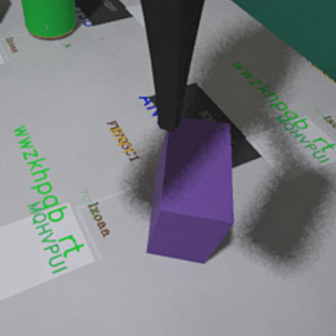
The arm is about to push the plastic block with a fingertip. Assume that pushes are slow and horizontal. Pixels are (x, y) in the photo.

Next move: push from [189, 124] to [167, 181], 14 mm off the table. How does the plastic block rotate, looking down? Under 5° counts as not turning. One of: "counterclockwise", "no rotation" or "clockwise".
counterclockwise
